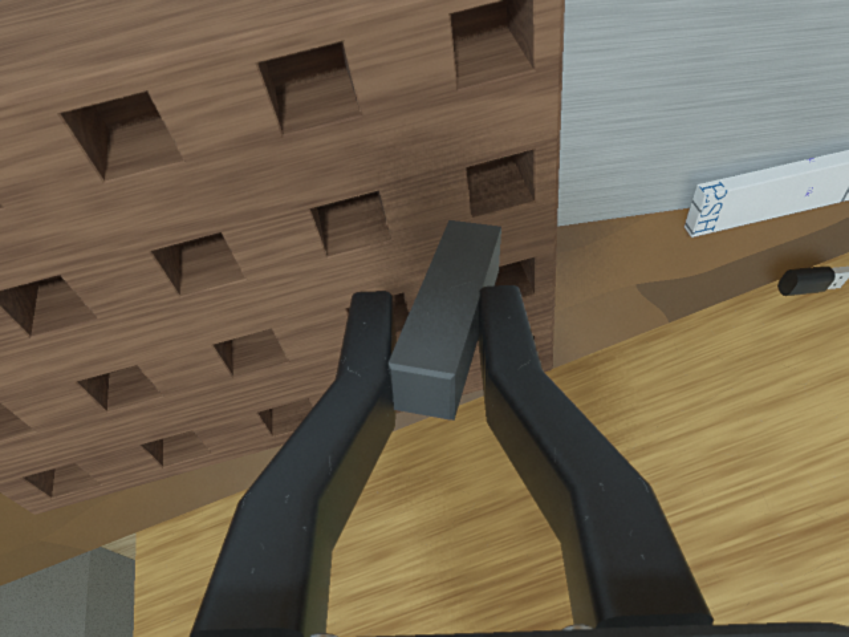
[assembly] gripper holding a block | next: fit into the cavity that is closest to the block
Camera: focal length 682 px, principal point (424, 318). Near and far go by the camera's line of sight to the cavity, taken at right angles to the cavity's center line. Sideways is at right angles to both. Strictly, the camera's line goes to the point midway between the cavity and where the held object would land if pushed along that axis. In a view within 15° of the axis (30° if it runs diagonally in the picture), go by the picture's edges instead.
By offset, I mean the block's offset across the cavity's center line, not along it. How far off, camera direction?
2 mm too far from the camera.

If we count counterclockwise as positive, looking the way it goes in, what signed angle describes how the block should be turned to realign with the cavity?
6°

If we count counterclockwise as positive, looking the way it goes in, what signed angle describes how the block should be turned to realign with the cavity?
6°

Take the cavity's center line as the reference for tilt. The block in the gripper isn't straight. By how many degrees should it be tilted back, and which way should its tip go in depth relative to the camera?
21°, tip toward the camera

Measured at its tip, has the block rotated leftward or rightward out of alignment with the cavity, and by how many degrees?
Rightward, 22°

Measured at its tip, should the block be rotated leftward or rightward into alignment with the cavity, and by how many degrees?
Leftward, 22°

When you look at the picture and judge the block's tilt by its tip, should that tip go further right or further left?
The tip should go further left.

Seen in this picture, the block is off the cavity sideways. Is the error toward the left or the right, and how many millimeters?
Toward the left, 13 mm

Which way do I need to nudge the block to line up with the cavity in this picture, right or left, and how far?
Right, 13 mm

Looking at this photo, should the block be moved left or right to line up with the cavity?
It should be moved right.
